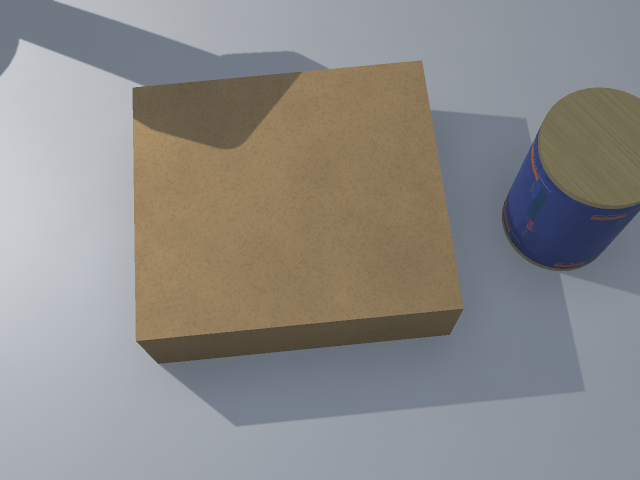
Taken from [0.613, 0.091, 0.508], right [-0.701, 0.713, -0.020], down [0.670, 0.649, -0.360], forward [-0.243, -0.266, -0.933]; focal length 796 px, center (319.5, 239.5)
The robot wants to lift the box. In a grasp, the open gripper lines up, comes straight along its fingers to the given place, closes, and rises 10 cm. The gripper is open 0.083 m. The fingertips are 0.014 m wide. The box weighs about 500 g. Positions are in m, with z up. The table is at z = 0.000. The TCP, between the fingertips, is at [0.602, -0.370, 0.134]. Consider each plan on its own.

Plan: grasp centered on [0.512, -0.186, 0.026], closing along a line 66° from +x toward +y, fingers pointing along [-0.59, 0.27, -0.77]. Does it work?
No

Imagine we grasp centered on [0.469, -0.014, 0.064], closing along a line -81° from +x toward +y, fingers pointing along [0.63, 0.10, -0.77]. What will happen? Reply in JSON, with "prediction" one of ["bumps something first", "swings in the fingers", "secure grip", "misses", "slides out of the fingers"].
{"prediction": "bumps something first"}
